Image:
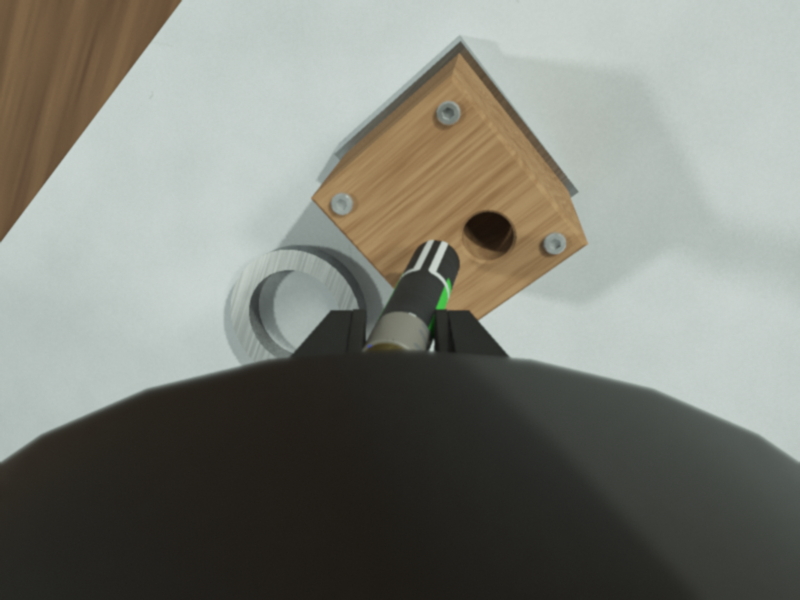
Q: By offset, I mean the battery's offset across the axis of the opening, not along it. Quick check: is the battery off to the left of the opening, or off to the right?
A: It's off to the left.

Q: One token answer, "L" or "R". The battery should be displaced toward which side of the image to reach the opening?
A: R

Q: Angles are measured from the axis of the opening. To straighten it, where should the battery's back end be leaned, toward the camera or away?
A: It should be leaned toward the camera.

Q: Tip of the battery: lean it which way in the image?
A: Left

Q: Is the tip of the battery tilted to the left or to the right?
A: The tip is tilted to the right.

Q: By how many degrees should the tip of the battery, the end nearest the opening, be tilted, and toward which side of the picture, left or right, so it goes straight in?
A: 6° to the left

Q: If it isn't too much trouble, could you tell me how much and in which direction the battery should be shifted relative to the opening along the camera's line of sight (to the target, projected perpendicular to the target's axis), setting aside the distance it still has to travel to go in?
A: 2.4 mm toward the camera

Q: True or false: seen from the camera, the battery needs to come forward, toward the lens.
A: True
